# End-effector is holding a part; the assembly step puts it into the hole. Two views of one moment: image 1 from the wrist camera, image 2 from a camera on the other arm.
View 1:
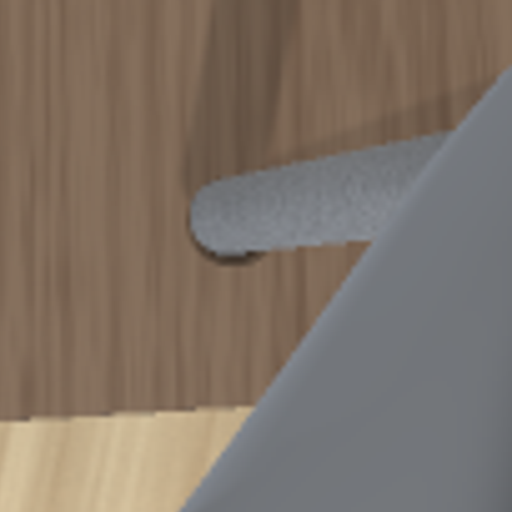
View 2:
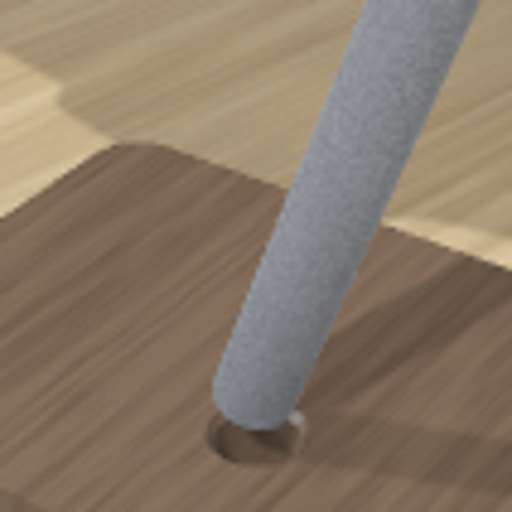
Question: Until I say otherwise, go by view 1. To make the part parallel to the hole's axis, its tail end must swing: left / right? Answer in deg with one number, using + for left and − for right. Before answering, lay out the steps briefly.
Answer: Bottom at (227, 216)
30 mm back along its center line: (319, 202)
If it were straight, that would be at (214, 183)
The difference has a component of 105.2 px right
At about 9.82 px/mm, that's 105.2 / 9.82 = 10.7 mm
Its tail end leans asin(10.7 / 30) = 21° that way, so its bottom points left
Final answer: 21

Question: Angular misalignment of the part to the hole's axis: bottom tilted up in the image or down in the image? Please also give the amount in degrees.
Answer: Up, 3°

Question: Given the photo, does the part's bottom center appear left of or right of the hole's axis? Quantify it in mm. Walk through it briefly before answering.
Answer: Bottom at (227, 216), hole at (234, 220)
Gap along the axis ≈ 4.8 mm
Pushed straight in, it lands at (229, 220)
Its miss has a component of 5.8 px left
Scale that way ≈ 8.37 px/mm
Offset = 5.8 / 8.37 = 0.7 mm
Final answer: Left, 0.7 mm

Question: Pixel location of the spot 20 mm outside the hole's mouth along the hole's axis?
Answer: (227, 201)

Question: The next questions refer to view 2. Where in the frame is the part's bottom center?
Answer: (253, 395)

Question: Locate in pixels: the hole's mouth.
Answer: (258, 433)

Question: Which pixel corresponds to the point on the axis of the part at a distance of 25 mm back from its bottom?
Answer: (318, 244)

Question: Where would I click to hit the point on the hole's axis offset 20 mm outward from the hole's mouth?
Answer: (259, 279)

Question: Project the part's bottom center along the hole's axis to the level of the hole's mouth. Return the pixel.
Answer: (253, 430)

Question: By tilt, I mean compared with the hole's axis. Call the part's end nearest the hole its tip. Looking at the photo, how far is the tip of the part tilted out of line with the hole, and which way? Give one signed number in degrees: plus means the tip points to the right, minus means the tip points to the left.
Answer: -15°
